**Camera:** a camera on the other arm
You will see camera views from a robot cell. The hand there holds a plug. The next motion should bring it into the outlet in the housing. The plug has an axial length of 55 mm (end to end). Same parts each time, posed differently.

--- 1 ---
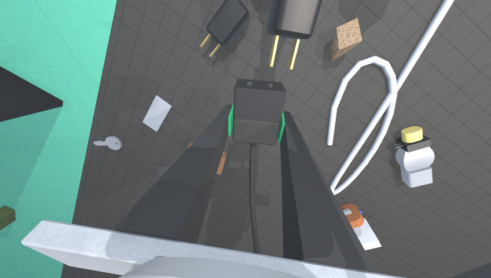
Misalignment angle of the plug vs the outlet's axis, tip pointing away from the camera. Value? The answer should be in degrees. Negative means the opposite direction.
-4

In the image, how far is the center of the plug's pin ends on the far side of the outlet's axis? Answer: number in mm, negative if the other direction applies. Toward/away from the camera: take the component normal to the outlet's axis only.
16.6

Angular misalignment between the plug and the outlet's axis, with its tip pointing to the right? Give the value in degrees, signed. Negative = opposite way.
-3

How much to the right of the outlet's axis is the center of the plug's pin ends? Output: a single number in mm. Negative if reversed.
10.3

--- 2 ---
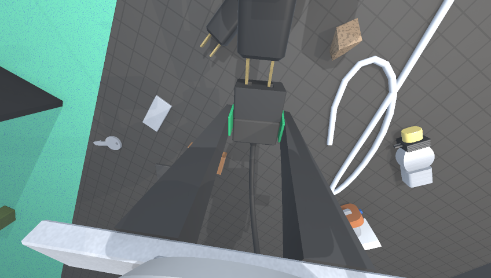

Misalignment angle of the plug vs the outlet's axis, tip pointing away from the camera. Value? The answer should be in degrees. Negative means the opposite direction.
12

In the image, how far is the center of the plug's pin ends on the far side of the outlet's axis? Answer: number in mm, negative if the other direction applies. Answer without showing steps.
-1.0

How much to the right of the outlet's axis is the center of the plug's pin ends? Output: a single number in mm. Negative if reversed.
-1.5

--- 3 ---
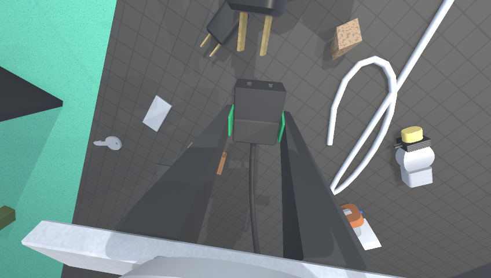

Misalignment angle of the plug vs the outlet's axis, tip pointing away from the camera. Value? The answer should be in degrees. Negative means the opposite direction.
2

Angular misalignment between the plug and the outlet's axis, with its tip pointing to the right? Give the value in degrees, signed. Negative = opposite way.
-3

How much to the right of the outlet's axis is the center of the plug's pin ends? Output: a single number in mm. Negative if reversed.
-6.6

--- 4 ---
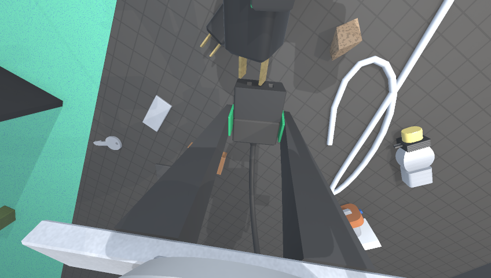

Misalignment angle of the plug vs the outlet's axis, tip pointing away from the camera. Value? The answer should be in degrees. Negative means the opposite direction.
19

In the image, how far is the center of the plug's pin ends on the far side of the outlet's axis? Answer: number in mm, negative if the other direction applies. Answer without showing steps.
-0.5

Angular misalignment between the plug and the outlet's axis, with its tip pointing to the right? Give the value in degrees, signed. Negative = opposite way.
-1

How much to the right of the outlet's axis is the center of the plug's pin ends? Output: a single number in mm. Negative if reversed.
-5.1

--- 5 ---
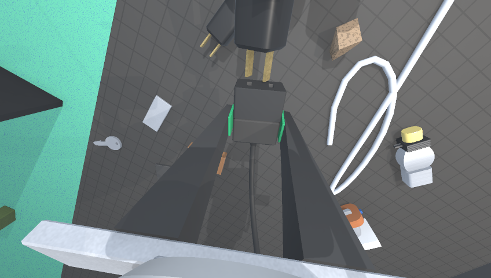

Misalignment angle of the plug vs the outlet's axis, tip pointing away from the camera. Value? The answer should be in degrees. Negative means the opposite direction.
3

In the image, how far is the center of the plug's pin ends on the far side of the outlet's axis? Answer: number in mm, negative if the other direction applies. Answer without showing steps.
9.1

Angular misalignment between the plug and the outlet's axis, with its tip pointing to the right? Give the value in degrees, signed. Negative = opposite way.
0

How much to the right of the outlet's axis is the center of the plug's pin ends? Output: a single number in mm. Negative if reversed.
-2.4

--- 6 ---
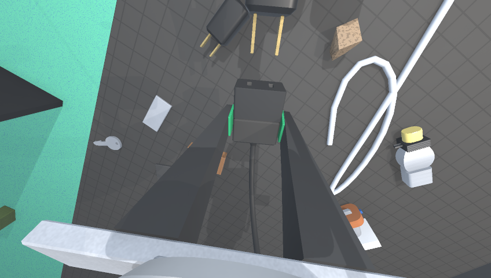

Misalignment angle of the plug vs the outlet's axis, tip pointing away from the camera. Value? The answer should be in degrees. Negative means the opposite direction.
0

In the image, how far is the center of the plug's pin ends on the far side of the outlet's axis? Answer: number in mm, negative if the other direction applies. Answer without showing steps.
0.0

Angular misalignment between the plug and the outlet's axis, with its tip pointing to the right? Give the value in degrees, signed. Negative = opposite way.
0

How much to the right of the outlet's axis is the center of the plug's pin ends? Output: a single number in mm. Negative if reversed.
0.0

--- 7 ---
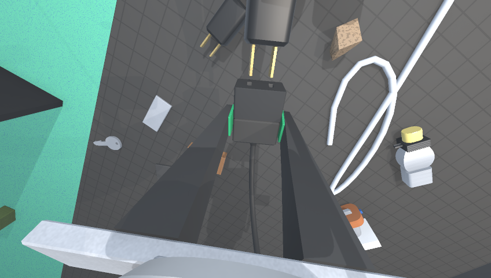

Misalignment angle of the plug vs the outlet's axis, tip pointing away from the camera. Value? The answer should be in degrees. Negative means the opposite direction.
-4

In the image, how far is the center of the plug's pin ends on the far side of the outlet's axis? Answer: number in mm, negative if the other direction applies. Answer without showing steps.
8.7

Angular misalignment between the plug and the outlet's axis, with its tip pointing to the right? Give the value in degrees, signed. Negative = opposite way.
0

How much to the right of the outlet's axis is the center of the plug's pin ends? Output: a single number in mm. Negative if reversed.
-0.6
